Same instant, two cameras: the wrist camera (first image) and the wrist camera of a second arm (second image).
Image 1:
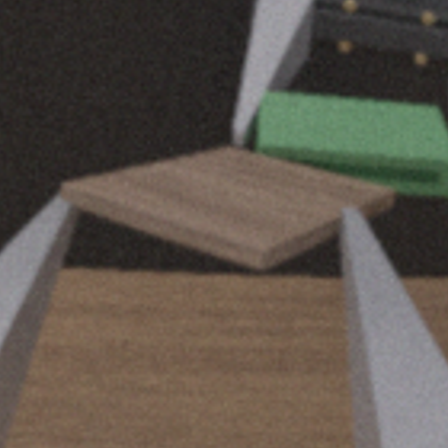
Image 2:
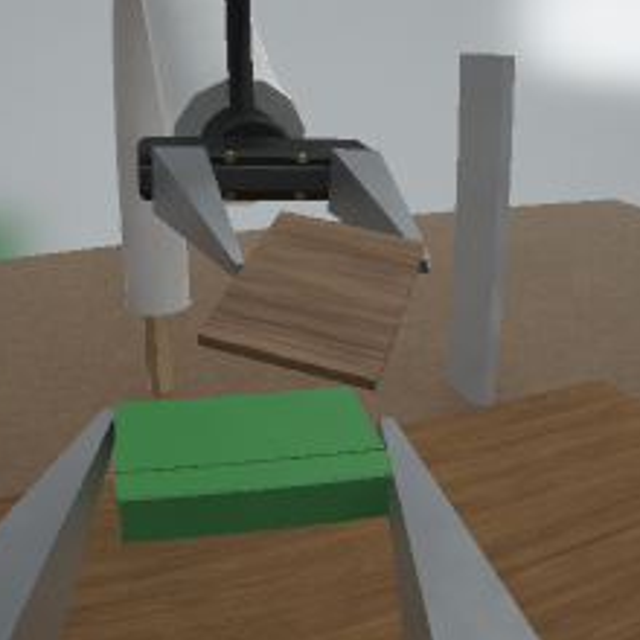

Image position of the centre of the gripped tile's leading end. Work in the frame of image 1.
(307, 174)
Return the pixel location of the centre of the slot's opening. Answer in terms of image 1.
(357, 171)
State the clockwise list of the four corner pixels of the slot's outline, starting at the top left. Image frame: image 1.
(271, 157), (443, 171), (440, 184), (269, 170)
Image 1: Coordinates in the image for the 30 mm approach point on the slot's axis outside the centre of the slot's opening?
(366, 226)
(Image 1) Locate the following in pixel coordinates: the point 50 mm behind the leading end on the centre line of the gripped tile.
(209, 207)
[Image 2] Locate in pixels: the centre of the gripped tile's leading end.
(284, 362)
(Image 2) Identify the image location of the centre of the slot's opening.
(233, 416)
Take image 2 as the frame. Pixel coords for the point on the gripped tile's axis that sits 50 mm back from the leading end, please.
(335, 263)
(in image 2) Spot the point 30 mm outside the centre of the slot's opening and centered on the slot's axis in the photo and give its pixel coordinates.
(218, 362)
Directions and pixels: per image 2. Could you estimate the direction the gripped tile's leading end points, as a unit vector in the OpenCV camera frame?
[-0.32, 0.59, -0.74]
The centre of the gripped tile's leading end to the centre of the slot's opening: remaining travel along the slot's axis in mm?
15.6 mm
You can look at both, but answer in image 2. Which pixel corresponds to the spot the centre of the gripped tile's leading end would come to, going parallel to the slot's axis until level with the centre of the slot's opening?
(296, 390)
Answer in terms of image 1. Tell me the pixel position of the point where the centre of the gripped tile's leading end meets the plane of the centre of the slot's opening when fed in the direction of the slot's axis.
(306, 148)
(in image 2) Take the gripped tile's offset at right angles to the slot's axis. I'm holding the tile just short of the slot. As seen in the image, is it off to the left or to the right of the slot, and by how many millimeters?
To the right, 17.1 mm
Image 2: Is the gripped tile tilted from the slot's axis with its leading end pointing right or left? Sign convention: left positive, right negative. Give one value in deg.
33
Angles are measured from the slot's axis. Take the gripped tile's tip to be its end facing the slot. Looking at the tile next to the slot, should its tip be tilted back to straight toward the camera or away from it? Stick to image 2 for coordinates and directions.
Its tip should be tilted back toward the camera.
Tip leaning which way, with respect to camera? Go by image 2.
Away from the camera.
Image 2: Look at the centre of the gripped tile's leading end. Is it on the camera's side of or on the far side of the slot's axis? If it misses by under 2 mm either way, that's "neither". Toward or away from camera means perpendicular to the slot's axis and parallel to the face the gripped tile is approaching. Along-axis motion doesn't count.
neither
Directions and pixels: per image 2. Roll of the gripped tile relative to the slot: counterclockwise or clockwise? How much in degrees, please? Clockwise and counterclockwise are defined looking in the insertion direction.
Counterclockwise, 2°
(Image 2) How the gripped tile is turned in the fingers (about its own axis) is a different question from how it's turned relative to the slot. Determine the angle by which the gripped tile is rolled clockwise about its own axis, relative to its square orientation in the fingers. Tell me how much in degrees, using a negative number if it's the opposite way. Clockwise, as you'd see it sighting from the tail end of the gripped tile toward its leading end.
5
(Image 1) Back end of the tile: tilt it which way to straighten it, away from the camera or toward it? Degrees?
Away from the camera, 23°
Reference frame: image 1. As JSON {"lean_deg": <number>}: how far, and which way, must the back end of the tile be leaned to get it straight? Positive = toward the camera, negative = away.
{"lean_deg": -23}
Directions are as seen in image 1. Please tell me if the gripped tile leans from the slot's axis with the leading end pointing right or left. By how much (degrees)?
Right, 25°
